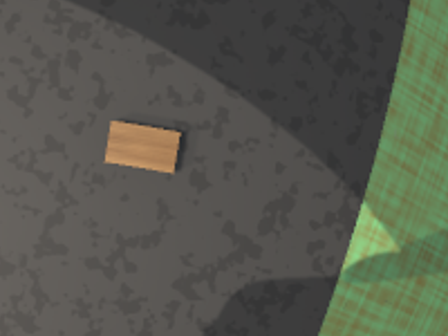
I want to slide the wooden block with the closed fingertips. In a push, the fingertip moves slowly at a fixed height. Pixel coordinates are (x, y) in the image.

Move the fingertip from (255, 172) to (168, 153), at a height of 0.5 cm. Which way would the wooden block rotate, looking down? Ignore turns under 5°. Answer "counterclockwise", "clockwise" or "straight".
straight

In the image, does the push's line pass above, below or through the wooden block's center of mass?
Through it

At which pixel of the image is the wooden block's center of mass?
(141, 147)
